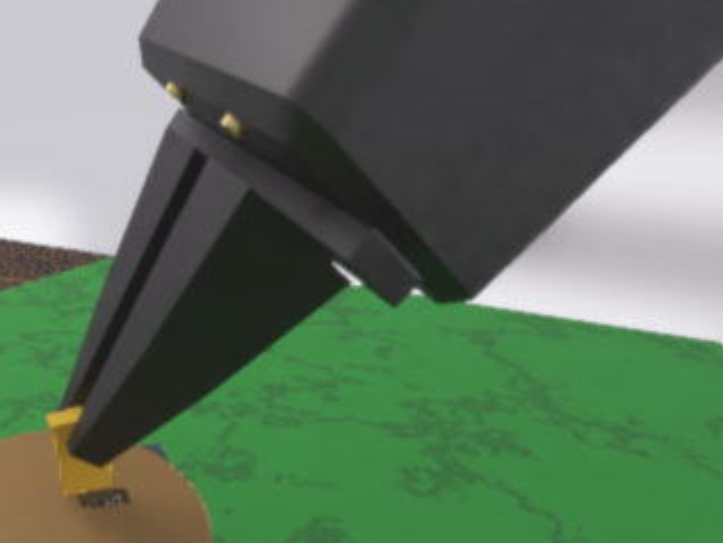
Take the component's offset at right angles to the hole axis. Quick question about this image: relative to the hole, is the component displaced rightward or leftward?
It's displaced leftward.

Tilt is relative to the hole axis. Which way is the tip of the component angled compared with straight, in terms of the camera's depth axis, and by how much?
Toward the camera, 5.9°

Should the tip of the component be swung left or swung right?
It should be swung left.

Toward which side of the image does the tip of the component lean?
Right

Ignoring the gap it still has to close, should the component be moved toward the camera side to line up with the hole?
Yes
